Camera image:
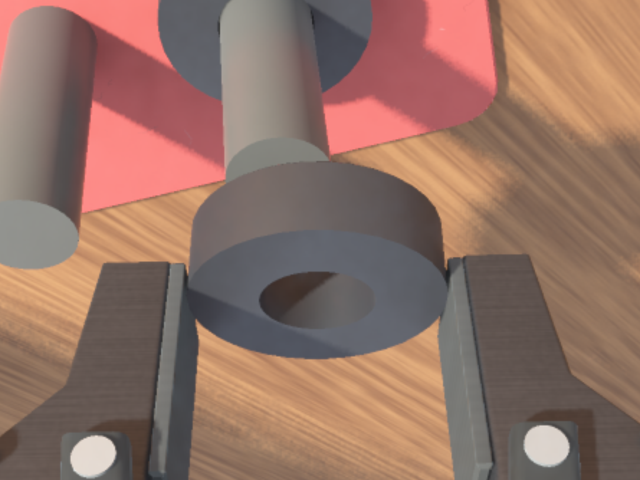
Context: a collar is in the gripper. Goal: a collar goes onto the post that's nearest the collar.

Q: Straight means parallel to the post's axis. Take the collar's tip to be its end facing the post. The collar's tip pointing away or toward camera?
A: toward

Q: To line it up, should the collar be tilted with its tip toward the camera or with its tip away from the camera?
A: Tilt it 8° with its tip away from the camera.

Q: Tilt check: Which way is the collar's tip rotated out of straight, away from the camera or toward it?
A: The tip is rotated 8° toward the camera.

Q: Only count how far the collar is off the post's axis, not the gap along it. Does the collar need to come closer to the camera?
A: Yes.

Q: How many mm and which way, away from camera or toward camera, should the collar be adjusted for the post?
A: 5 mm toward the camera.

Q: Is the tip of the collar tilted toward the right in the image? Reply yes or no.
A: yes

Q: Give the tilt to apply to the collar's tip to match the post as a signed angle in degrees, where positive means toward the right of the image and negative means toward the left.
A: -5°

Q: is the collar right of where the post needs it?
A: yes

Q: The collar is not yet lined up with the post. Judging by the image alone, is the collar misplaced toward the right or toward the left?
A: Toward the right

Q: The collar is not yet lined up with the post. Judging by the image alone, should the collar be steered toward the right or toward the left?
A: Toward the left
